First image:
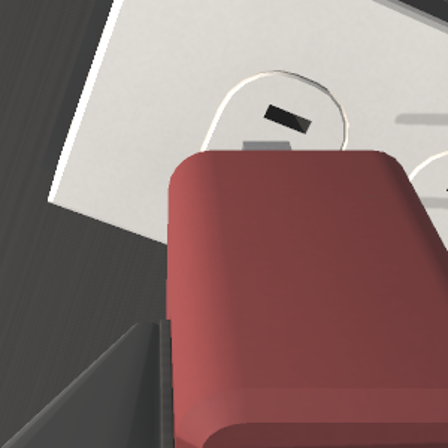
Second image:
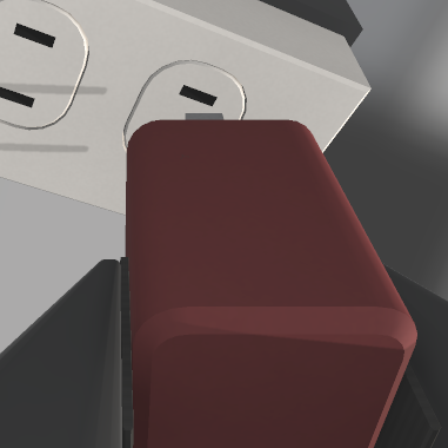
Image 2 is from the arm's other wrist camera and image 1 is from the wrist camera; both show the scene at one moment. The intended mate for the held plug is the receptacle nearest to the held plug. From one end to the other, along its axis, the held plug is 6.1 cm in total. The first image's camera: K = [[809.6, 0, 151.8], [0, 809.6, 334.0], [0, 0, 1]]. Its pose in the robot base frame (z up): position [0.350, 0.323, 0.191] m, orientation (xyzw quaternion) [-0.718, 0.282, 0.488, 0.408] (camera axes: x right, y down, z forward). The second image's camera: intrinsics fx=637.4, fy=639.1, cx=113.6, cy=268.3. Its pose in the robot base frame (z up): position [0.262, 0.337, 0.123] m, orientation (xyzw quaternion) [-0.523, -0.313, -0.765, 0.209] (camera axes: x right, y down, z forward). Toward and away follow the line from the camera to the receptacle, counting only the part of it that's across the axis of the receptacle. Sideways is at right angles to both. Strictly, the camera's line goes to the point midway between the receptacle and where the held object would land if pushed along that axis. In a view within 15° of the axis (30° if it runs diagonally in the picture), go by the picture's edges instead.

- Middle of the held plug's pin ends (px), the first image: (261, 187)
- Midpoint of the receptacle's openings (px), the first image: (269, 158)
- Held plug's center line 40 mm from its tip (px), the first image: (302, 372)
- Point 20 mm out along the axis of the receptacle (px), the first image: (289, 207)
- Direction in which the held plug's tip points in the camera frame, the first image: [0.00, -0.62, 0.79]
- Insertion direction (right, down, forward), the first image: [-0.01, -0.51, 0.86]
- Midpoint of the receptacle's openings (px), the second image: (183, 123)
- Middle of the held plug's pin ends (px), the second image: (200, 149)
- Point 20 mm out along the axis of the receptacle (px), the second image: (191, 189)
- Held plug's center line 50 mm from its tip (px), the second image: (245, 351)
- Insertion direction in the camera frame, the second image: [0.01, -0.72, 0.70]
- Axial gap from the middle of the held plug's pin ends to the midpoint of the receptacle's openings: 10 mm
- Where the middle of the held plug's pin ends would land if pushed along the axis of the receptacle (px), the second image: (195, 119)
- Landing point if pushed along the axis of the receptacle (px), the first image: (253, 164)
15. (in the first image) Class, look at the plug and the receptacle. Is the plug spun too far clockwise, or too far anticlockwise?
anticlockwise
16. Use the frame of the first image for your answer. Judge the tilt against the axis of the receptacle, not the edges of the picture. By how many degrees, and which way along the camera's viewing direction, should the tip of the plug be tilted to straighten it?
7° away from the camera
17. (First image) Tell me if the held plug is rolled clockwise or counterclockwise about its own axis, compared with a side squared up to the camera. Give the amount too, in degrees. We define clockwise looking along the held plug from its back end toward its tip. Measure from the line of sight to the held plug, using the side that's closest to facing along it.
Clockwise, 16°
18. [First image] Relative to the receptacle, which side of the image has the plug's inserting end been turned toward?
Right
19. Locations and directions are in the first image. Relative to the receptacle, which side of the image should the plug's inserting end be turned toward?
Left
